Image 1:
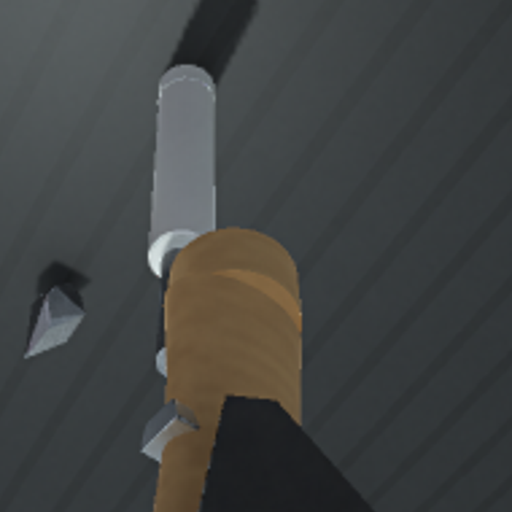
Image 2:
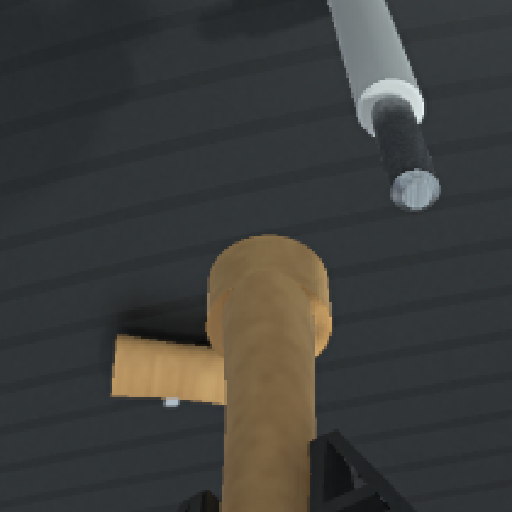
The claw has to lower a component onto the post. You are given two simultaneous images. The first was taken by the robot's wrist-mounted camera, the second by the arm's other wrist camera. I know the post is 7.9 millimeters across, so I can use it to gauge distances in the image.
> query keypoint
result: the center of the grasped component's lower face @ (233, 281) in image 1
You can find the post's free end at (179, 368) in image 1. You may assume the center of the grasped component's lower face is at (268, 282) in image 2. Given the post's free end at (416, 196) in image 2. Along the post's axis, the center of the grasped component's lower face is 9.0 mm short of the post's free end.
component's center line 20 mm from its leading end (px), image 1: (234, 368)
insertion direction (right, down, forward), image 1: [0.01, -0.75, 0.66]
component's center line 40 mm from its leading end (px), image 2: (271, 478)
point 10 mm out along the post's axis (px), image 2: (426, 230)
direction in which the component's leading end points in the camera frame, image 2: [0.02, -0.78, 0.62]
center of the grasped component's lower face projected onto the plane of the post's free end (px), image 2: (266, 249)
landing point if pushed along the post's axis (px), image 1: (232, 245)
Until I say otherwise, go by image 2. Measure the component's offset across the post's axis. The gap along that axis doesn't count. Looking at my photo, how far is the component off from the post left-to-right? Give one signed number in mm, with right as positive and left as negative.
-25.1 mm
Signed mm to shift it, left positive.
-25.1 mm
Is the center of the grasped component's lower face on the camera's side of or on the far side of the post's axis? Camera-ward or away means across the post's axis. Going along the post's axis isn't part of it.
far side
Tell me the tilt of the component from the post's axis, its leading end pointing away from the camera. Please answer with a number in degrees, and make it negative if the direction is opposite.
-2
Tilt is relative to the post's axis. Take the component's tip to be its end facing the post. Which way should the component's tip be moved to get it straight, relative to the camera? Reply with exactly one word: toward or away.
away
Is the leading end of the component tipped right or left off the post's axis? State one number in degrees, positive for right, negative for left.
2
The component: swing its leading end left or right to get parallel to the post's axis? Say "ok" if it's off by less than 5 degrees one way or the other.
ok
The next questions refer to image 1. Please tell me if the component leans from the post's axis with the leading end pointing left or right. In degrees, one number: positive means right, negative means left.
1
